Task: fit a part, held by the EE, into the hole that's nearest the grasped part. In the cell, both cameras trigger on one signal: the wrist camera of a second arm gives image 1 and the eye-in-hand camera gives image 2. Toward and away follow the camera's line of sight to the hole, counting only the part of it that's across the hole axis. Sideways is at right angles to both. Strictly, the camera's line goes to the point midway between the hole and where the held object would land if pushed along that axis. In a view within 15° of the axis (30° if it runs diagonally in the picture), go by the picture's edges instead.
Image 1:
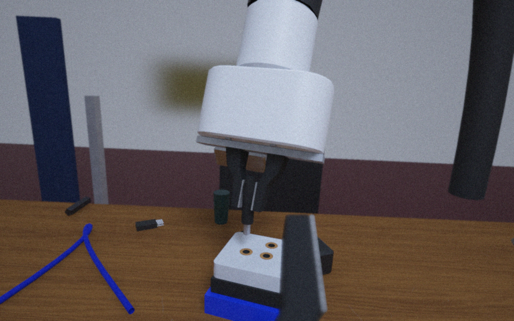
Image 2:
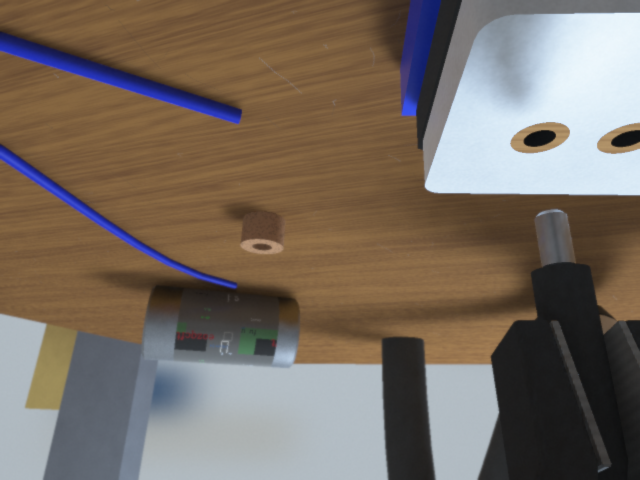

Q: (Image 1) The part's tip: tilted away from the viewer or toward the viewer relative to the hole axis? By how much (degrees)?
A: Away, 3.2 deg
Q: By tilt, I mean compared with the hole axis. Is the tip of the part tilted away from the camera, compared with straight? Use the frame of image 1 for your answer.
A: Yes
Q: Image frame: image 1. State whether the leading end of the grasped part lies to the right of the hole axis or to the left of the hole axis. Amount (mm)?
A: Left, 0.2 mm
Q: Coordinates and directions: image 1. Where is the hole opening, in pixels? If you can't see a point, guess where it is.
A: [246, 251]
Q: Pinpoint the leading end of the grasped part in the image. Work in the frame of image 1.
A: [246, 234]
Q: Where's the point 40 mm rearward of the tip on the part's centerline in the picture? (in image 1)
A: [249, 187]
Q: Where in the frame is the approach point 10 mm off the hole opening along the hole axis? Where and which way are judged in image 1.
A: [246, 240]
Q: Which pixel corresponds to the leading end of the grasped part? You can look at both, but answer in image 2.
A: [549, 213]
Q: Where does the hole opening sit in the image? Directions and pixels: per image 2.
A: [539, 138]
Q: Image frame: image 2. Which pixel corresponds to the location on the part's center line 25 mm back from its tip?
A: [573, 351]
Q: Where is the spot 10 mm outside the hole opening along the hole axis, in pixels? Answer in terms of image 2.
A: [546, 183]
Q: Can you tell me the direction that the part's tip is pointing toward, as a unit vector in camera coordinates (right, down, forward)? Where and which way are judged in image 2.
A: [0.00, -0.95, 0.32]
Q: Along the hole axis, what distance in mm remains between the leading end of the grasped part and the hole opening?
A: 16.0 mm
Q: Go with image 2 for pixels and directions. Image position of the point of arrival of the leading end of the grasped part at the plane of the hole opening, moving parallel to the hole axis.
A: [537, 140]
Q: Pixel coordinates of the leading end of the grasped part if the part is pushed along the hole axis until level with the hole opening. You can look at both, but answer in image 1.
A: [245, 252]
